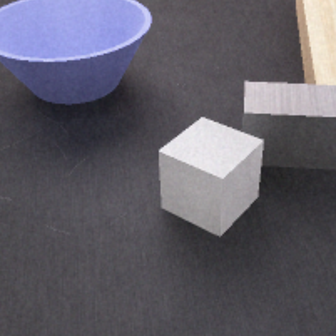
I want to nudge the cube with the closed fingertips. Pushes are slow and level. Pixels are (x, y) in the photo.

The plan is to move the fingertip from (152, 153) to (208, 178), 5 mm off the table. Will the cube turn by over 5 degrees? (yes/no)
yes
